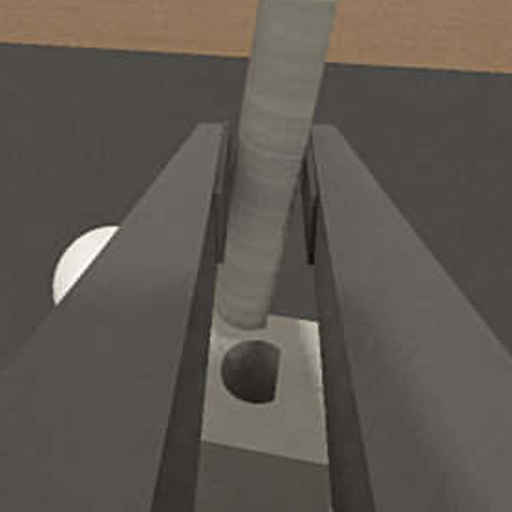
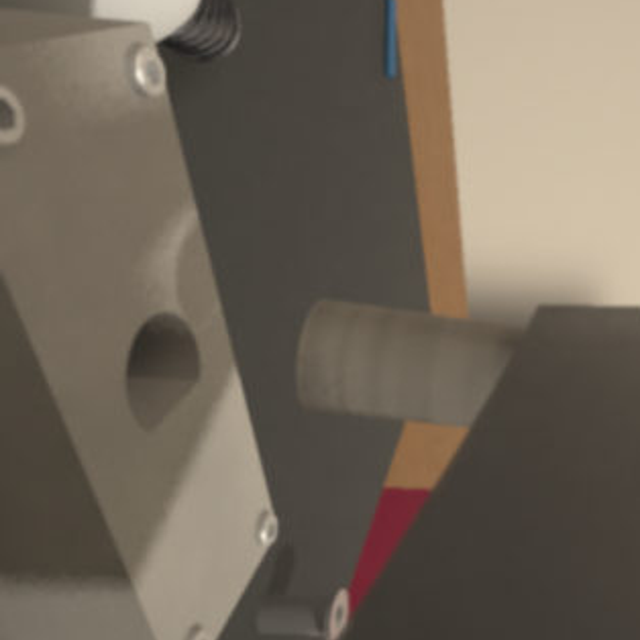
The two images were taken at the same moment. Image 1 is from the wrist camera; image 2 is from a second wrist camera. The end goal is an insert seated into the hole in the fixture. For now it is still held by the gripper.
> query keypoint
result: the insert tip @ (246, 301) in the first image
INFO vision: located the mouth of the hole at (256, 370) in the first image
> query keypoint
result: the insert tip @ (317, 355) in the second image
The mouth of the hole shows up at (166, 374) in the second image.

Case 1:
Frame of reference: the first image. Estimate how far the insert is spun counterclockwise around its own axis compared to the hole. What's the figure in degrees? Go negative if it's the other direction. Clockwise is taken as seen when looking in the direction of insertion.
+7.4
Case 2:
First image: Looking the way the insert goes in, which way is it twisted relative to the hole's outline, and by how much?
Counterclockwise, 7.4°
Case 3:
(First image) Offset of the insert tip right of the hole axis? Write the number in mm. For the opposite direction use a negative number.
-4
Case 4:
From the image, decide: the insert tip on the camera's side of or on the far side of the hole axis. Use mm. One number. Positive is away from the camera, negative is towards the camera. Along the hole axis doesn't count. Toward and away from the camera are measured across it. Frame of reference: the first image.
+2
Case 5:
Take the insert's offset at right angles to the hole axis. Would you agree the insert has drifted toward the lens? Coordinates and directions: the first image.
No
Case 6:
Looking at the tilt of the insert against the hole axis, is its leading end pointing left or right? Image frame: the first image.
Left
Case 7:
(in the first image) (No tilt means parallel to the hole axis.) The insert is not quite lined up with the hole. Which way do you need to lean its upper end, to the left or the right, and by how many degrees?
To the left, 5.1°
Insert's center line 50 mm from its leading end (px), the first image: (280, 129)
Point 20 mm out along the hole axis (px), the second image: (304, 381)
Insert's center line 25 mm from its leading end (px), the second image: (484, 376)
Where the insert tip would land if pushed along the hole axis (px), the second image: (163, 346)
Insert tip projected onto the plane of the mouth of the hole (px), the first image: (242, 363)
